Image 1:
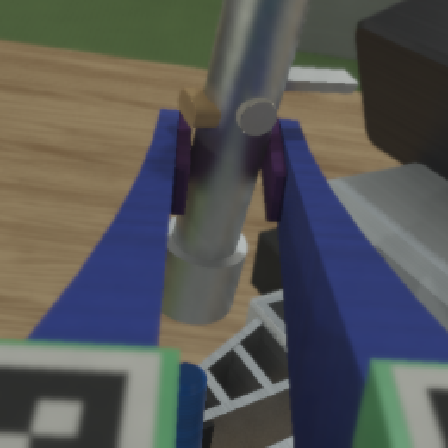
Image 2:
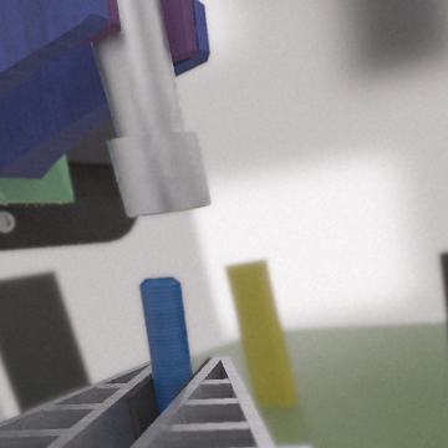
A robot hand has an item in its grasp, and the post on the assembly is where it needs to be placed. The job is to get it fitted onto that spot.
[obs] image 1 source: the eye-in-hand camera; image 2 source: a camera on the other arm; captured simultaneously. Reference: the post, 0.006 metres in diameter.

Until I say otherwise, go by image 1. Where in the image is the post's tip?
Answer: [185, 373]
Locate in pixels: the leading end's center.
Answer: [190, 296]
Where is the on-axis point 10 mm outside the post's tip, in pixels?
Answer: [190, 312]
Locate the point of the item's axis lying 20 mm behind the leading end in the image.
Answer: [223, 168]
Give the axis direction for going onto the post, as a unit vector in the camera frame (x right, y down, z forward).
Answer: [-0.09, 0.93, 0.36]
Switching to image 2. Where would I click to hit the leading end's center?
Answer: [171, 210]
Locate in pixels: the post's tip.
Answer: [159, 277]
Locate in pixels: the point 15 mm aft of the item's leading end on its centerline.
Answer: [141, 86]
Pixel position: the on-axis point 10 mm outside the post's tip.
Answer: [149, 205]
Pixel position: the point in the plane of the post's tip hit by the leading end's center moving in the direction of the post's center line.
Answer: [179, 277]
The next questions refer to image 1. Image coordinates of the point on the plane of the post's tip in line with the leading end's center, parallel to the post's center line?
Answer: [185, 350]
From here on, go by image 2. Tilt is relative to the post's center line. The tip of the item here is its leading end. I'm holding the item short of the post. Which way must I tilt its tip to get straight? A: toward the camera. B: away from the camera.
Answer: A
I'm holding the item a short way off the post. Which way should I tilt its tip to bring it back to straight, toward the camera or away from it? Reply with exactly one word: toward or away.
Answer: toward
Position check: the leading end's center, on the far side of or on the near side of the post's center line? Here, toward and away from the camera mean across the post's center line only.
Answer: Near side
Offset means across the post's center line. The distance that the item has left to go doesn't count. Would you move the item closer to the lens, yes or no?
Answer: No
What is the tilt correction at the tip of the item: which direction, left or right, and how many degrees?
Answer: Left, 7°
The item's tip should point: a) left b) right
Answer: a
